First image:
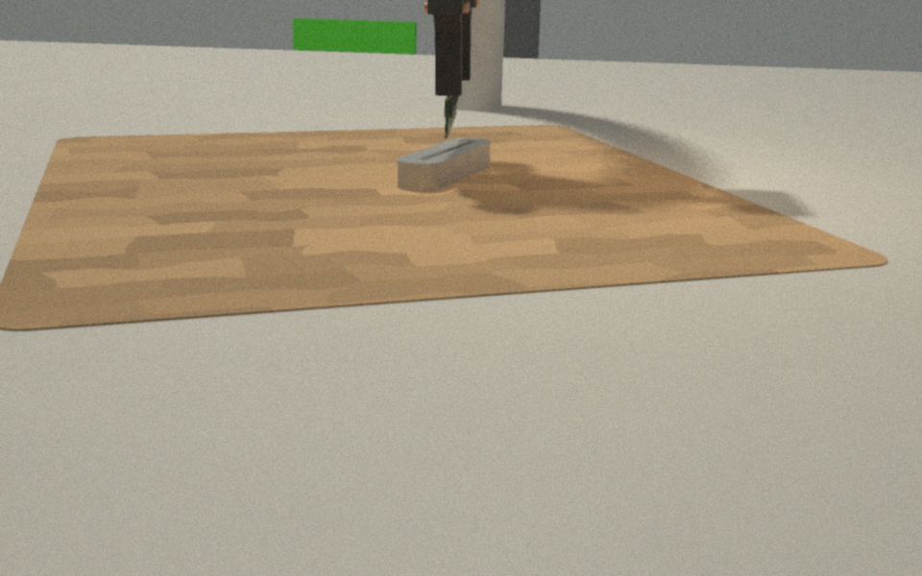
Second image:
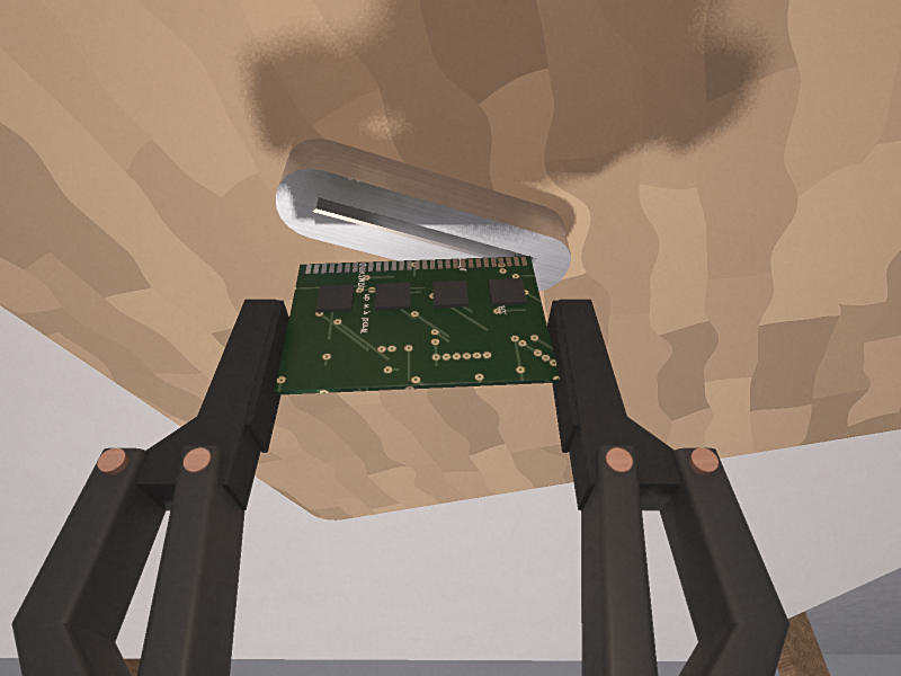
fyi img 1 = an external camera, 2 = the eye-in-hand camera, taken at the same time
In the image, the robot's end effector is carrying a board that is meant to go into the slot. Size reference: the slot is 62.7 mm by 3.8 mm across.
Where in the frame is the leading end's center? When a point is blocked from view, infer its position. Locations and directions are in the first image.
(450, 126)

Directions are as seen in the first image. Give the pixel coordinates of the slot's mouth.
(447, 149)

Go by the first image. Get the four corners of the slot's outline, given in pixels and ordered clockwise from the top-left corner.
(418, 159), (467, 140), (474, 141), (425, 159)

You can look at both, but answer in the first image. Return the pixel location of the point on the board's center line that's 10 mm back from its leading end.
(451, 107)

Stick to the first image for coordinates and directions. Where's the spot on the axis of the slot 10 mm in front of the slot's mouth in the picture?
(448, 130)

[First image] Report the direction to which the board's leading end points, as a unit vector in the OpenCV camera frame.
[-0.06, 0.93, 0.36]

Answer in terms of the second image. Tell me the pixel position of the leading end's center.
(416, 261)

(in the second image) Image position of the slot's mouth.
(429, 235)

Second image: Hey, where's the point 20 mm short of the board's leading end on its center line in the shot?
(417, 316)

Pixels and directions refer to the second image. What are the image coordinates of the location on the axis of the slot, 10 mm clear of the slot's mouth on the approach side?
(428, 260)

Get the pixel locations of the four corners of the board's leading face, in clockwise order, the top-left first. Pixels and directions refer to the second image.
(303, 263), (526, 255), (526, 260), (305, 268)

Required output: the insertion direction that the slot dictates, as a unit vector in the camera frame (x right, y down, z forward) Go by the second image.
[-0.01, -0.77, 0.64]

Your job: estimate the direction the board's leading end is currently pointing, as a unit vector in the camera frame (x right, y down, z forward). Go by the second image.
[-0.05, -0.74, 0.67]

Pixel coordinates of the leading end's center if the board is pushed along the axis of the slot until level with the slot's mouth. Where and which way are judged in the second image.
(417, 232)

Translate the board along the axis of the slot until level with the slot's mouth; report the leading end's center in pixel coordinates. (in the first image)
(450, 148)

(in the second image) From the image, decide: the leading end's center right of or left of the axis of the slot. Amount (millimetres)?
3.3 mm left

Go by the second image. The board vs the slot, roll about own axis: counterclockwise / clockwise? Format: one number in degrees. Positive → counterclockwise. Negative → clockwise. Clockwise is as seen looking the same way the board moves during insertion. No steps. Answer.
19.8

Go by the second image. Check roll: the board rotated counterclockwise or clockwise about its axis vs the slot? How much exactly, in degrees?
19.8 degrees counterclockwise

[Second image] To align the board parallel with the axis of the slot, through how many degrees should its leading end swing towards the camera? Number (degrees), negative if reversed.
2.4

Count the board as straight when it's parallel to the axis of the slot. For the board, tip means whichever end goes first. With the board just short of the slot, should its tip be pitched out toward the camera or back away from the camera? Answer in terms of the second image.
Out toward the camera

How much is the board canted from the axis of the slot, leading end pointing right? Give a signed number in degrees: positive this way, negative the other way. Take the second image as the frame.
-2.6

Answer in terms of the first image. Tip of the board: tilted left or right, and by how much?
Left by 2.0°

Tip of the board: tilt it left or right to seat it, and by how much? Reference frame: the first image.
Right by 2.0°
